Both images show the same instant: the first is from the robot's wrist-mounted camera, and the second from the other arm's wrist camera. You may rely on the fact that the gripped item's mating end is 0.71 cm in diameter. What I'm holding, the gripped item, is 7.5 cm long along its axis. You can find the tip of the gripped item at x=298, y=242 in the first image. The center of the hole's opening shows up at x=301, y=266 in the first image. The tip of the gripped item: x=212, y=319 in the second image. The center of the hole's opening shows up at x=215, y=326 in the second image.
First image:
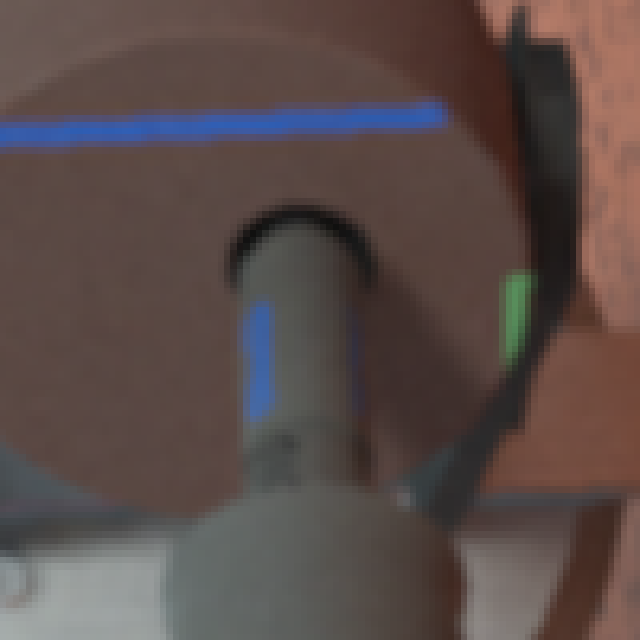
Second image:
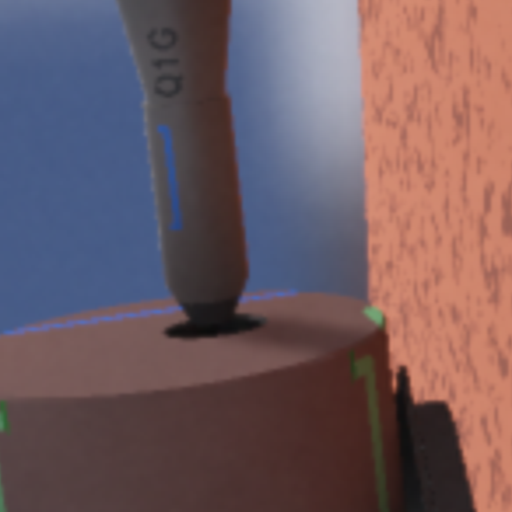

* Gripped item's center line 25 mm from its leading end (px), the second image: x=176, y=15
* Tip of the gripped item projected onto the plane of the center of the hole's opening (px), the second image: x=212, y=322
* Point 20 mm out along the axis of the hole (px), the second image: x=185, y=82
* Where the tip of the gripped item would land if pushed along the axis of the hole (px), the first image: x=298, y=240
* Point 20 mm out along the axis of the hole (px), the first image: x=310, y=497
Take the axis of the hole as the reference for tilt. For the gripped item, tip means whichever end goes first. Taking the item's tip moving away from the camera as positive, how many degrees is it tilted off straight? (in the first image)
-3°
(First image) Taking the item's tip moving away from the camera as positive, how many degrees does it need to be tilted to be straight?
3°
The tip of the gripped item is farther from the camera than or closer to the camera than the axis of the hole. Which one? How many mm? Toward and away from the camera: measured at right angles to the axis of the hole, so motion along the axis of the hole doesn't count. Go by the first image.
Closer, 2 mm
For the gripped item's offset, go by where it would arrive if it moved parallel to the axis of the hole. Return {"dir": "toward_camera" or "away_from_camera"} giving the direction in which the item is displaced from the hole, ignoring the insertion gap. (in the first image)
{"dir": "toward_camera"}
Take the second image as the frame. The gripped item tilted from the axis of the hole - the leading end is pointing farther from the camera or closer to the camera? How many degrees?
Farther, 3°
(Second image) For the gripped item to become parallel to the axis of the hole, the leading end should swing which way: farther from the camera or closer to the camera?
Closer
